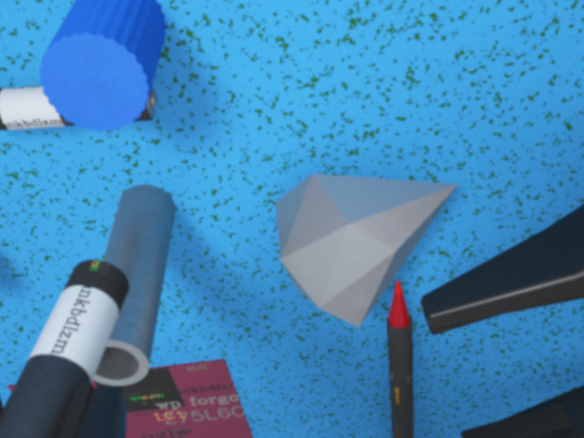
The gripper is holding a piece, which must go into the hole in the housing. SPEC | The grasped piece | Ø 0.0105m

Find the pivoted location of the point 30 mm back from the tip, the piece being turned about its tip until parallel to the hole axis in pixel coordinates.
[63, 420]
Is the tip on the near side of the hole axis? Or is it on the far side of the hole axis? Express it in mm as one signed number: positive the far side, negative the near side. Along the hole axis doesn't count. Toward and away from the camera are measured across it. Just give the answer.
-37.2
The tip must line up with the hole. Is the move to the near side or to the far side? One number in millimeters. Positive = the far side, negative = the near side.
+37.2
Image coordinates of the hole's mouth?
[112, 363]
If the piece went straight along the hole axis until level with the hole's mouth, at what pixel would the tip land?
[112, 241]
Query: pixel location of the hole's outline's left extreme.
[86, 358]
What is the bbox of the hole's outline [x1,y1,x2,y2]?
[86, 346, 139, 379]
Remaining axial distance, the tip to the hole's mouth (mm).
10.3 mm
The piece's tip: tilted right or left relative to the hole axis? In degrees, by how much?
right, 7°
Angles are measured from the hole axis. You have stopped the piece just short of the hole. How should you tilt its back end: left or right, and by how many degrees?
Right, 7°
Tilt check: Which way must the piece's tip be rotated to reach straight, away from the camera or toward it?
The tip must be rotated 4° away from the camera.
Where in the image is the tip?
[101, 278]
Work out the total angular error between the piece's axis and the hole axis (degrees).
8°
